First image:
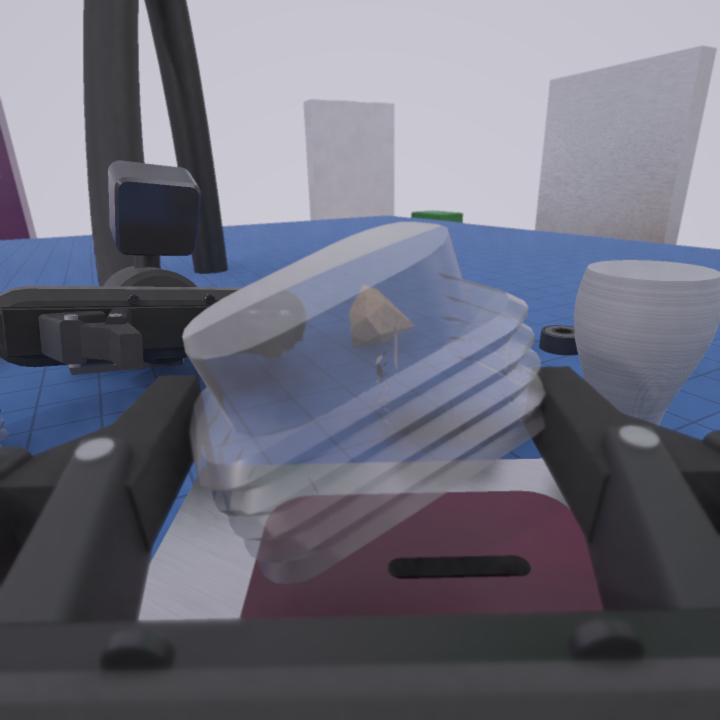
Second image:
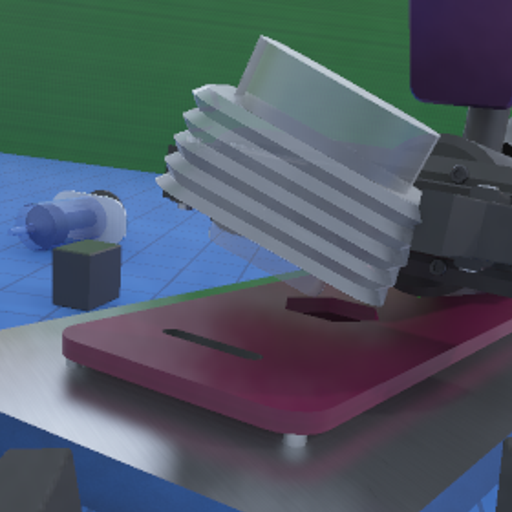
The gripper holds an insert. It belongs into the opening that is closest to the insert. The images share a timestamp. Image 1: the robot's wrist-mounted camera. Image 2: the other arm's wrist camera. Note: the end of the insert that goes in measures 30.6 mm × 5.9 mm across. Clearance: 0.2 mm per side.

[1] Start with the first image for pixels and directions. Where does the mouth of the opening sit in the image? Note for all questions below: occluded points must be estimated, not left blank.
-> (458, 566)
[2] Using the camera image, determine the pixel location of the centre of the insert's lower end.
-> (400, 481)
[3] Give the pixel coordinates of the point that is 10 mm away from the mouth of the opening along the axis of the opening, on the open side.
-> (461, 529)
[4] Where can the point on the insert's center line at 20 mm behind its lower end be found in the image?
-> (365, 402)
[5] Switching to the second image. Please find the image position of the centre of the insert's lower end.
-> (262, 266)
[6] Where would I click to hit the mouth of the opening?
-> (211, 343)
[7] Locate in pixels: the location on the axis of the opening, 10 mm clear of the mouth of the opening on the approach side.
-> (214, 305)
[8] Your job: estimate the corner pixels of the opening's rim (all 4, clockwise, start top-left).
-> (157, 331), (172, 327), (267, 356), (253, 361)
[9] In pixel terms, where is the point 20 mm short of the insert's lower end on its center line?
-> (301, 190)
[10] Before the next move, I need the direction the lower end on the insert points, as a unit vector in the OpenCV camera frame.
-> [-0.45, 0.79, 0.41]
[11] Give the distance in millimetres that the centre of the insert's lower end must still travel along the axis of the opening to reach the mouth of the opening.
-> 22.4 mm
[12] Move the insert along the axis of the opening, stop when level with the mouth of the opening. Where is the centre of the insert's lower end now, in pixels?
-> (252, 356)
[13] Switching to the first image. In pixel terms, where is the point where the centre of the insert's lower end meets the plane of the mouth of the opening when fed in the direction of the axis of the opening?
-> (400, 569)
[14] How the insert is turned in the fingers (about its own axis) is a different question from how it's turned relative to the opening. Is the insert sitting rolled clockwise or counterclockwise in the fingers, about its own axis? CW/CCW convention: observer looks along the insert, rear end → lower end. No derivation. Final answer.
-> Counterclockwise
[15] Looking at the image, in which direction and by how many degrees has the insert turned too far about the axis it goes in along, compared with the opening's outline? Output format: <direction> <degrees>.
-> counterclockwise 22
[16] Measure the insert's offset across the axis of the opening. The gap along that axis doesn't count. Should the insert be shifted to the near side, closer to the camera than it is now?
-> No
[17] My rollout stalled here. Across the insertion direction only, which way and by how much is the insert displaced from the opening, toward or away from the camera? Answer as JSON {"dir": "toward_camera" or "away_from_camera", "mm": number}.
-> {"dir": "toward_camera", "mm": 2.3}
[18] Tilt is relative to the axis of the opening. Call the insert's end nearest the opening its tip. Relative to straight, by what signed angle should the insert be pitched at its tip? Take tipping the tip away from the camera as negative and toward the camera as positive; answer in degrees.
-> +10°
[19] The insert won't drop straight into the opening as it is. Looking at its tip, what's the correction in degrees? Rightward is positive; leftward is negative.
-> -18°
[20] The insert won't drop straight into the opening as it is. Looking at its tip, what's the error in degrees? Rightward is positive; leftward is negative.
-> +18°
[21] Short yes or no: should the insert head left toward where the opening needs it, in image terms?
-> No
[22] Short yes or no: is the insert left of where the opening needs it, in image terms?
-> Yes
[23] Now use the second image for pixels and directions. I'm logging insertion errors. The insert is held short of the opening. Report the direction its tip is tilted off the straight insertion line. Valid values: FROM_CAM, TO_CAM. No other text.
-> FROM_CAM
